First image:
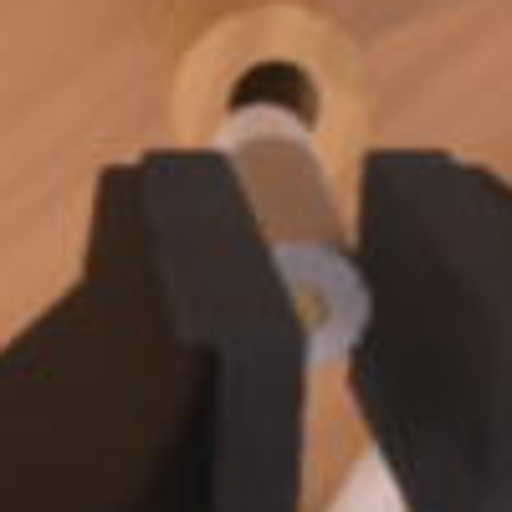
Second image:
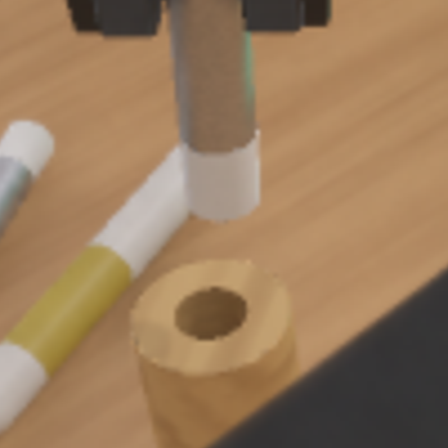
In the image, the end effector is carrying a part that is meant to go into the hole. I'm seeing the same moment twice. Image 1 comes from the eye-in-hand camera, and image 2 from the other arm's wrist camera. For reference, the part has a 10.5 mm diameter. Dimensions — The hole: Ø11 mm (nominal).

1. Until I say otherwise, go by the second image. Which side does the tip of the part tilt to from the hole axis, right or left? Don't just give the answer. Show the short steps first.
Tip at (223, 198)
30 mm back along its center line: (209, 21)
If it were straight, that would be at (194, 24)
The difference has a component of 14.9 px right
At about 7.86 px/mm, that's 14.9 / 7.86 = 1.9 mm
Its rear end leans asin(1.9 / 30) = 4° that way, so its tip points left
Answer: left
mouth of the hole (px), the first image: (274, 105)
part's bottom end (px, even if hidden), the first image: (260, 153)
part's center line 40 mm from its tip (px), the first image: (296, 290)
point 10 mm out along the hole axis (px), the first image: (286, 125)
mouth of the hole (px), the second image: (210, 313)
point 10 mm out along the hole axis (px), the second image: (202, 265)
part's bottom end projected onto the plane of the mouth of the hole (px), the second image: (241, 311)
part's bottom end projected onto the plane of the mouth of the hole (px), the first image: (235, 106)
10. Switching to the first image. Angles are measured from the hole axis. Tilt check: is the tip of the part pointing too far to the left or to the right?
right
